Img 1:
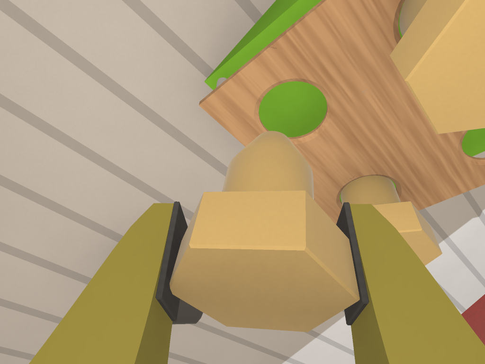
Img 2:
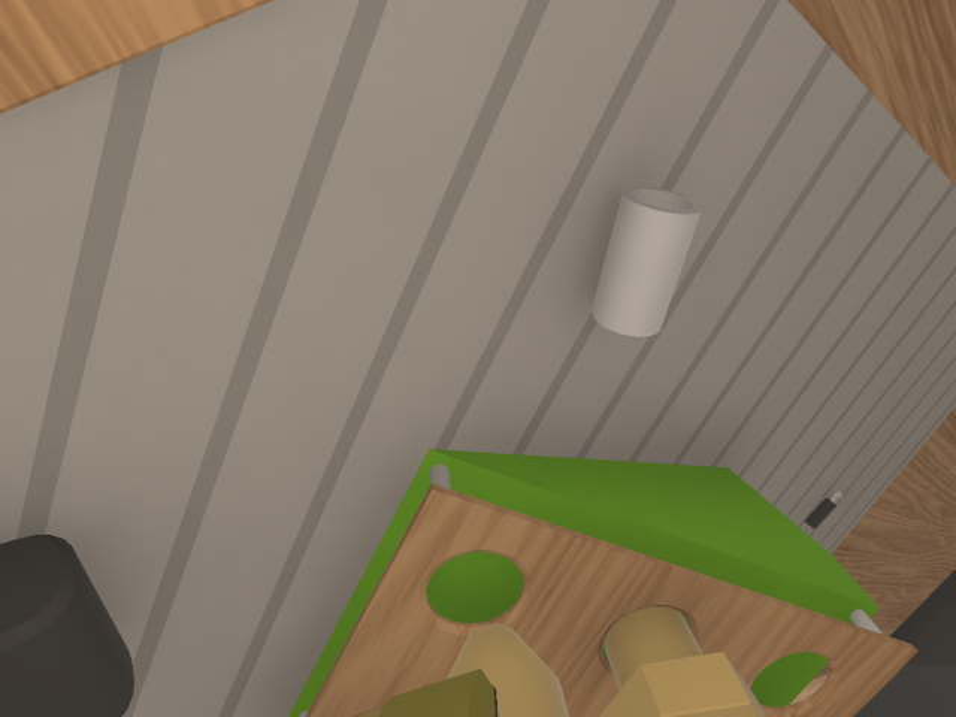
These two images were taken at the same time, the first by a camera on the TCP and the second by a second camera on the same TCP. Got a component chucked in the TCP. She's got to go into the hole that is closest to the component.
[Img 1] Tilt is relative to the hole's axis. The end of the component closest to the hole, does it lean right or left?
It leans right.
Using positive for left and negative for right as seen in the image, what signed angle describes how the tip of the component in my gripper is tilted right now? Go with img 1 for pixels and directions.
-5°
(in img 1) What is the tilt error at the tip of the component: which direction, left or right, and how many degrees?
Right, 5°
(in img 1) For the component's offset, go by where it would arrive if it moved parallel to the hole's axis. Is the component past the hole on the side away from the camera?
No
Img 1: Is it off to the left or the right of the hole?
left
